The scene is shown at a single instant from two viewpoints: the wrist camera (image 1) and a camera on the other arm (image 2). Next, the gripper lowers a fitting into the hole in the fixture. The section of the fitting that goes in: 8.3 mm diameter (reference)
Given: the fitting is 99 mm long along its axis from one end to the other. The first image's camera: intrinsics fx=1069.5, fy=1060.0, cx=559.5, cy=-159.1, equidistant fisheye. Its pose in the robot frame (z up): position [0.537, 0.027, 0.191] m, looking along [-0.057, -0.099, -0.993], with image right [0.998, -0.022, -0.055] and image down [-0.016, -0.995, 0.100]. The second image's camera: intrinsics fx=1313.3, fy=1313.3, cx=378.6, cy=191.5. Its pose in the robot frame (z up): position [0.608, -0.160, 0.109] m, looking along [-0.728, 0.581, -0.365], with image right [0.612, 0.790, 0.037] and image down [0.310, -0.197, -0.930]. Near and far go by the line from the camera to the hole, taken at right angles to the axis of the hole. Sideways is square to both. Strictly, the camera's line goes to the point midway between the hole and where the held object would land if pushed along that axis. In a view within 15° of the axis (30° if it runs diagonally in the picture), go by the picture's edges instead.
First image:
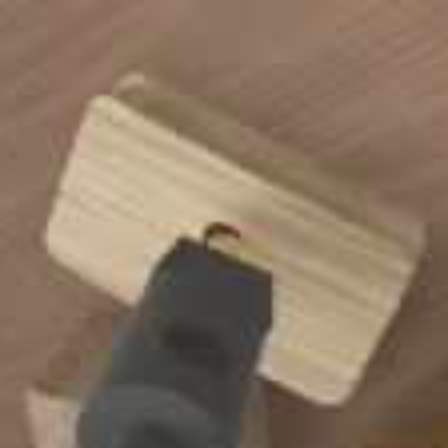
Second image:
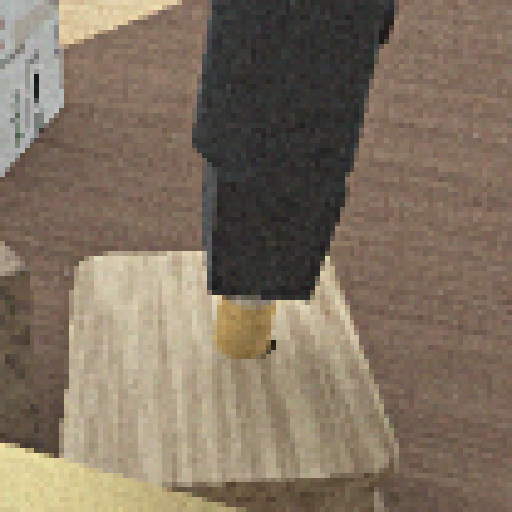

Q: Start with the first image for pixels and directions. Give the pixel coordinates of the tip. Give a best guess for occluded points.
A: (227, 253)
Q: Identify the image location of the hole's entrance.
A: (223, 243)
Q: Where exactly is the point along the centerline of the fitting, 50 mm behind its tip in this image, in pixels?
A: (177, 388)
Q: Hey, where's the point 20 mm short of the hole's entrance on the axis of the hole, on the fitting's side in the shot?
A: (185, 292)
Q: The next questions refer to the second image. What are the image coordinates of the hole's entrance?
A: (246, 344)
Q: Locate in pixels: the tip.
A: (240, 343)
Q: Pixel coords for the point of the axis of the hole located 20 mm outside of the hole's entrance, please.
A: (246, 219)
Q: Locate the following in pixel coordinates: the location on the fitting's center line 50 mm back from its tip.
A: (294, 28)
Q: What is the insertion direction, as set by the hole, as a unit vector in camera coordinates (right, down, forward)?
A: [-0.04, 0.93, 0.36]
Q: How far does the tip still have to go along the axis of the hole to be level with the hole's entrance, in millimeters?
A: 1.1 mm
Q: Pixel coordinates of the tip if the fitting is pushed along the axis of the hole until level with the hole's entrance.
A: (240, 350)
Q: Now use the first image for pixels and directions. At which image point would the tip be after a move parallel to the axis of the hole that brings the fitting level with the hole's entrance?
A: (229, 251)
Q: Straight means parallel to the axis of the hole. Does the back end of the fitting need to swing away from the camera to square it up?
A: Yes
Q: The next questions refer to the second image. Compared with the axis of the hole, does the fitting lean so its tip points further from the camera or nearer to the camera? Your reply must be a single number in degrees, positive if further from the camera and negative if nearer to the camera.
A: 8
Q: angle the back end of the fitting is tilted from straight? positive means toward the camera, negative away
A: +8°
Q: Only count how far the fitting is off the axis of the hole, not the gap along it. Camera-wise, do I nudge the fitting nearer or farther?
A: farther
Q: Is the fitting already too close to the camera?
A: Yes
